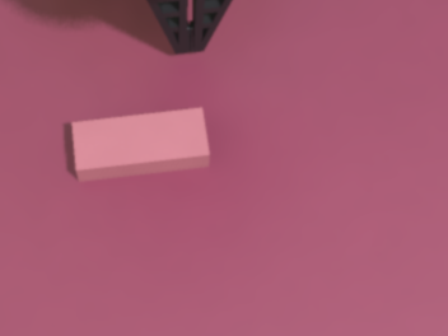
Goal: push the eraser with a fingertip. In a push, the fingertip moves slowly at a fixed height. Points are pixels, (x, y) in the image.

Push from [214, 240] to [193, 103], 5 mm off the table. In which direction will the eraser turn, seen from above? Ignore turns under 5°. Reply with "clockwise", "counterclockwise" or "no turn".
counterclockwise
